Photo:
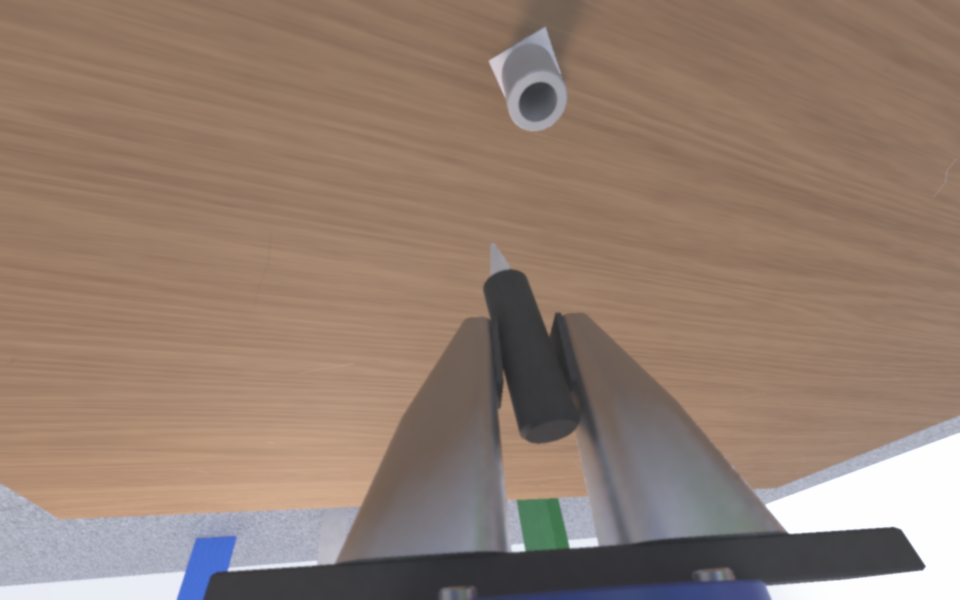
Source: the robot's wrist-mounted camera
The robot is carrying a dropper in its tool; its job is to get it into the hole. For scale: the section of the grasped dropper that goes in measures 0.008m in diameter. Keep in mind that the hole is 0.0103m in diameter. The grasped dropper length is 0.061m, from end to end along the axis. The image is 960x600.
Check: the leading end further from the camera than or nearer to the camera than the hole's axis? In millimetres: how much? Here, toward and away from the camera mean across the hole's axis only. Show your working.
Leading end at (492, 244), hole at (537, 102)
Gap along the axis ≈ 14.6 mm
Pushed straight in, it lands at (489, 215)
Its miss has a component of 96.4 px further from the camera
Scale that way ≈ 3.0 px/mm
Offset = 96.4 / 3.0 = 32.1 mm
=> further, 32.1 mm
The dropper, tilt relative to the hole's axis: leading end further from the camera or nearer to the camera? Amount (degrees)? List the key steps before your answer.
Leading end at (492, 244)
50 mm back along its center line: (537, 386)
If it were straight, that would be at (509, 393)
The difference has a component of 1.0 px nearer to the camera
At about 2.06 px/mm, that's 1.0 / 2.06 = 0.5 mm
Its back end leans asin(0.5 / 50) = 1° that way, so its leading end points further from the camera
=> further, 1 degree
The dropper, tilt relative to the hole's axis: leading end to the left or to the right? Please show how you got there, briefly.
Leading end at (492, 244)
50 mm back along its center line: (537, 386)
If it were straight, that would be at (509, 393)
The difference has a component of 28.1 px to the right
At about 4.45 px/mm, that's 28.1 / 4.45 = 6.3 mm
Its back end leans asin(6.3 / 50) = 7° that way, so its leading end points to the left
=> left
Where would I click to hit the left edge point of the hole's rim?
(518, 107)
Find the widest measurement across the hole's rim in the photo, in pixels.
42 px
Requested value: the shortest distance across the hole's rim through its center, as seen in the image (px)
36 px
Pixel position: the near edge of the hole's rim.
(535, 82)
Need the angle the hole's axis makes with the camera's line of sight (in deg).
25 degrees
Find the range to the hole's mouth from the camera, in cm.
11.5 cm
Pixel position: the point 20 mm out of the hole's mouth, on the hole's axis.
(551, 140)
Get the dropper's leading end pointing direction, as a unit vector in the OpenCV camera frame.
[-0.18, -0.73, 0.66]
